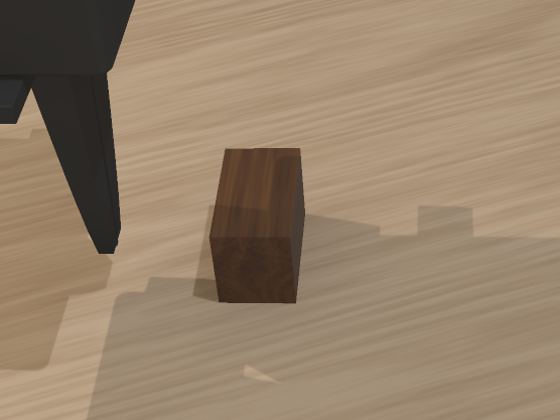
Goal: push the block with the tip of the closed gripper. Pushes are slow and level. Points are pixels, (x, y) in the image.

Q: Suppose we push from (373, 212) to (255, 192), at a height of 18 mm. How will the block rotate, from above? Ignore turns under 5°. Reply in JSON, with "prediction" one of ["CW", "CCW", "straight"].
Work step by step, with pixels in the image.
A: In the image, it goes mostly left.
The center of mass is at (259, 224). Projected to the push's height, it's at (259, 219).
The push's line passes above the center of mass.
Pushing left, above the center of mass, turns it counterclockwise.
Answer: {"prediction": "CCW"}
